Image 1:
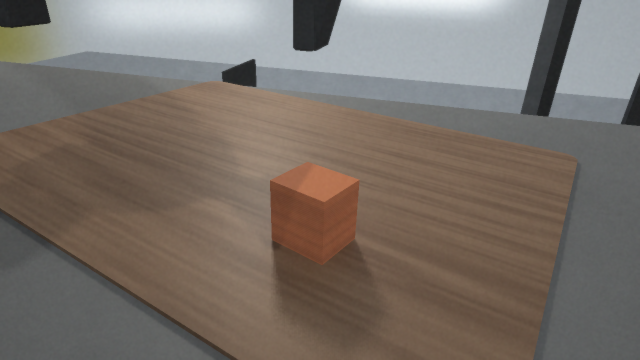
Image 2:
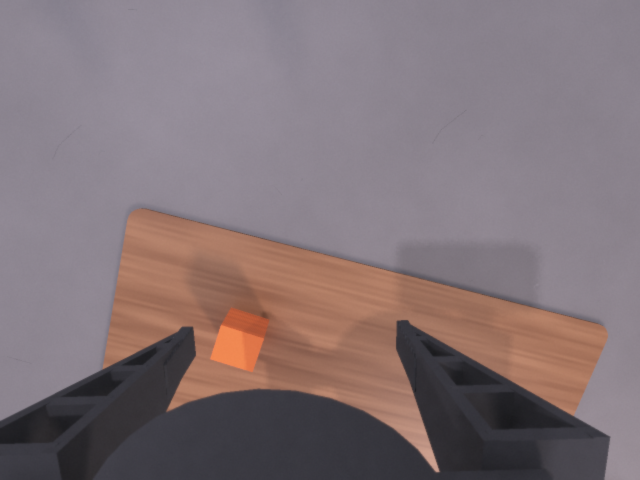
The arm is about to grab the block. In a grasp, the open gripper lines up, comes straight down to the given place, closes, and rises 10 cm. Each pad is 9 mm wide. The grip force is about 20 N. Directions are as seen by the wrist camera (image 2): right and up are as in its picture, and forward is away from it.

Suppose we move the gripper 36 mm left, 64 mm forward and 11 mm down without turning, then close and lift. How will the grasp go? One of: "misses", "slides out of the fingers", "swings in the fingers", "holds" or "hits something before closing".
holds

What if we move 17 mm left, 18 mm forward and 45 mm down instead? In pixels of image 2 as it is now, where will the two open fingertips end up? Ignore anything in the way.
[168, 436] and [348, 431]

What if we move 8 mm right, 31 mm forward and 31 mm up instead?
[233, 256] and [400, 251]

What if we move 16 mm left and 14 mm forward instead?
[167, 332] and [351, 327]

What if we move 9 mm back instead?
[187, 347] and [400, 341]

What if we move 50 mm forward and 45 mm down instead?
[226, 404] and [377, 400]

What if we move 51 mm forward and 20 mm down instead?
[226, 354] and [376, 350]
